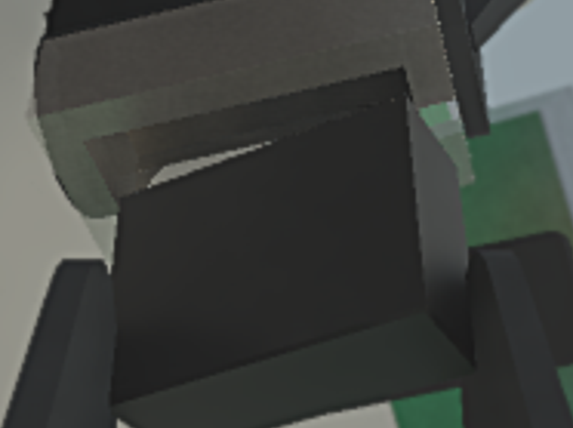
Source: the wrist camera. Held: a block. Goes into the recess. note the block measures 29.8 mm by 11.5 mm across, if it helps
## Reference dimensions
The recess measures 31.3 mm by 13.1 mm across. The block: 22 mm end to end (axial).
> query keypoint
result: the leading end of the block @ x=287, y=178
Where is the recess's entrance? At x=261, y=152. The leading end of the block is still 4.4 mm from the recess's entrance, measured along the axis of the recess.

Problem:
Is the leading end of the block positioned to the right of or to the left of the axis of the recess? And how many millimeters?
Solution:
Right, 2.4 mm
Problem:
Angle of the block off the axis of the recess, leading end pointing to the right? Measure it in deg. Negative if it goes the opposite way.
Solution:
2
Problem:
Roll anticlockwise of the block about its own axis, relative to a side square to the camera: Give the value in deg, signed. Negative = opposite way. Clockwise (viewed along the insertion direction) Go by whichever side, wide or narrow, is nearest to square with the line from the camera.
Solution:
29
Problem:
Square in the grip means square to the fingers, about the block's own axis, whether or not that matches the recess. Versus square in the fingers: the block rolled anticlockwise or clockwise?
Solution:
Anticlockwise
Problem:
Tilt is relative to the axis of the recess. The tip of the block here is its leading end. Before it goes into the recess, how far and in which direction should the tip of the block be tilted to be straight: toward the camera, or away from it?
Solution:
8° away from the camera
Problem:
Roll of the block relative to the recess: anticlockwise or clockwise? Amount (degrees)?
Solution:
Anticlockwise, 14 degrees
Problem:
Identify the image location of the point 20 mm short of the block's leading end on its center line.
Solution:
x=288, y=369
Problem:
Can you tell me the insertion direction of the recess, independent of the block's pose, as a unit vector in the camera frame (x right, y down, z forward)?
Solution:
[-0.09, -0.64, 0.76]
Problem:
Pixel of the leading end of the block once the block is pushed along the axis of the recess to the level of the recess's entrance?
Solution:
x=286, y=147
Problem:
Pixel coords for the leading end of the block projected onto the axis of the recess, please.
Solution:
x=261, y=184
